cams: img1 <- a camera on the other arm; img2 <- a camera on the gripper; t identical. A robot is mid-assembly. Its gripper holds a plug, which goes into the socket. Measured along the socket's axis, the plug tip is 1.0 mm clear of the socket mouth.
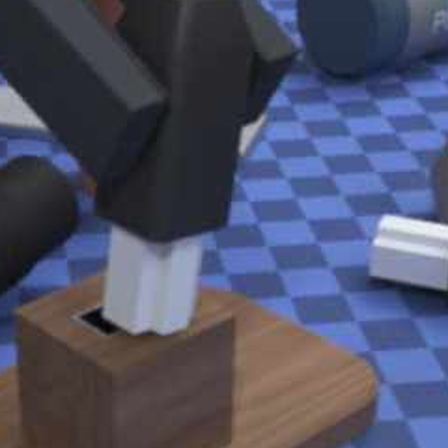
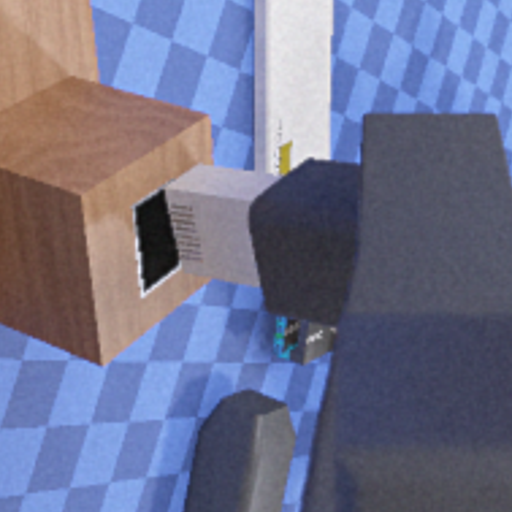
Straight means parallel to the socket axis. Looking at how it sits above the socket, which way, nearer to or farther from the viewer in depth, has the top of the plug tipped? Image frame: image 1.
Away from the viewer

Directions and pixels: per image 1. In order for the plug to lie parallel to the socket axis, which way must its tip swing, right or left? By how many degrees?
6.7° right

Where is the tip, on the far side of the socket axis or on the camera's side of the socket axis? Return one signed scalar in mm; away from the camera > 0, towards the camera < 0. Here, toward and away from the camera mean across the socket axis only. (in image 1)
-3.3
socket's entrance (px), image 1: (123, 312)
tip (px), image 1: (148, 317)
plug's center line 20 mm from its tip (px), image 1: (164, 185)
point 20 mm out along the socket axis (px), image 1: (121, 187)
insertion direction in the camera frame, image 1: [0.05, 0.86, 0.51]
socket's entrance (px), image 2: (158, 237)
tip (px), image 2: (189, 217)
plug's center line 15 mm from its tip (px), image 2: (288, 234)
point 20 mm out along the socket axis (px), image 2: (296, 285)
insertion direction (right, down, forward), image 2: [-0.87, -0.21, 0.46]
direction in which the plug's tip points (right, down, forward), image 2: [-0.85, -0.06, 0.52]
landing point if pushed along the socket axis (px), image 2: (183, 215)
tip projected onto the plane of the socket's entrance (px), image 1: (148, 323)

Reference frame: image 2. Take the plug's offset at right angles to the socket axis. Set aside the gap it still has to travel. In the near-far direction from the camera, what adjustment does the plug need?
Move it nearer the camera.

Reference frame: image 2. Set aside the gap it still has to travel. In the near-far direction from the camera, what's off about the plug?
It's too far from the camera.
